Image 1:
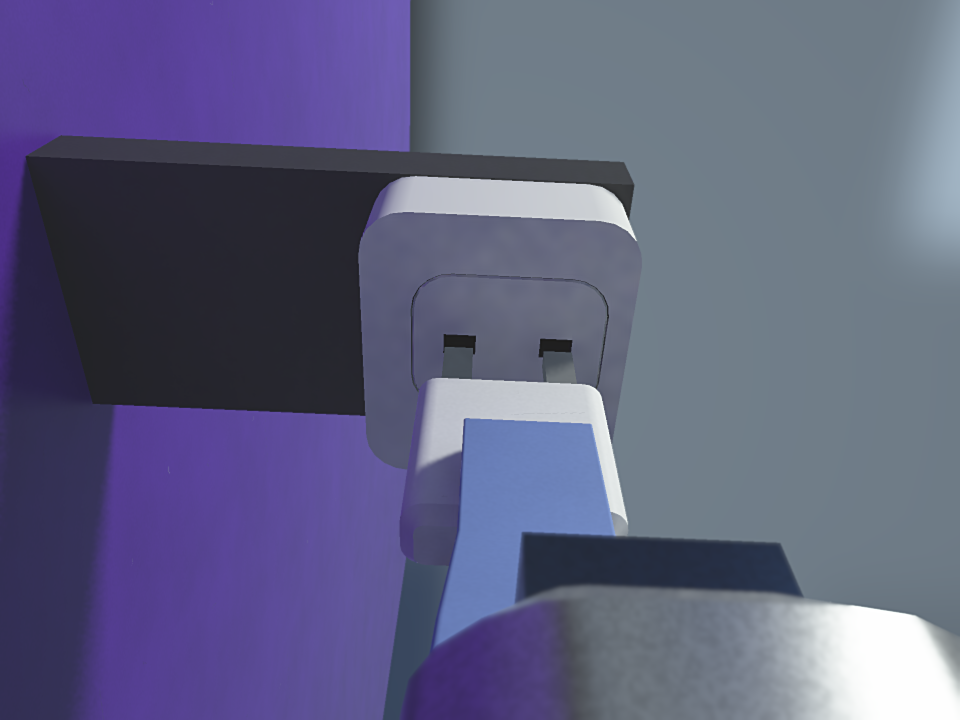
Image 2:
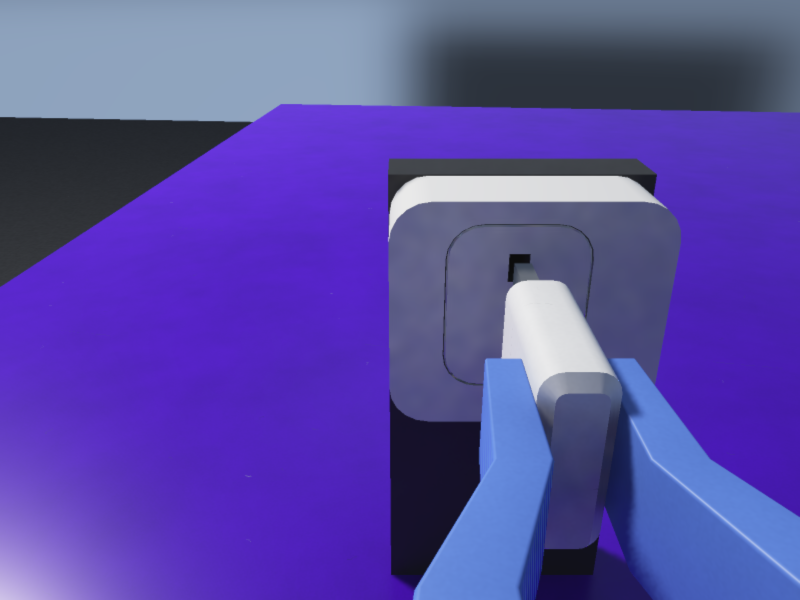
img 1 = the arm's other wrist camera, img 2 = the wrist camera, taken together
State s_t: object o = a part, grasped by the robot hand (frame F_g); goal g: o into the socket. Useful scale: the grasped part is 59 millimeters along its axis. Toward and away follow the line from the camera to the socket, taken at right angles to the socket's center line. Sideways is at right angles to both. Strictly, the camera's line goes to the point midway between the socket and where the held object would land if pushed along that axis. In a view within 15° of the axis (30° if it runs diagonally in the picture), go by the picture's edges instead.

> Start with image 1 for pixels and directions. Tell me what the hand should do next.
It's lined up and straight, so guide it straight in.
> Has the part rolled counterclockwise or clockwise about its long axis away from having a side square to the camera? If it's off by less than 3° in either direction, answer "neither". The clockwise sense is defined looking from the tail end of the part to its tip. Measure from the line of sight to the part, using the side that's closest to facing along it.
clockwise
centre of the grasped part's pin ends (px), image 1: (507, 356)
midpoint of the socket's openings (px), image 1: (507, 346)
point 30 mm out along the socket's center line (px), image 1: (509, 425)
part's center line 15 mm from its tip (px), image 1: (508, 393)
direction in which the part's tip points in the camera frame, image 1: [0.02, -0.53, 0.85]
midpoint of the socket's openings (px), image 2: (515, 309)
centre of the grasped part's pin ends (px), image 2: (518, 316)
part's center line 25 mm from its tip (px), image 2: (536, 370)
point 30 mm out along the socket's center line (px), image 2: (537, 372)
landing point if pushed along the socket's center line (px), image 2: (515, 309)
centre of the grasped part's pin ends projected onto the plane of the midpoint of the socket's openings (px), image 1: (507, 346)
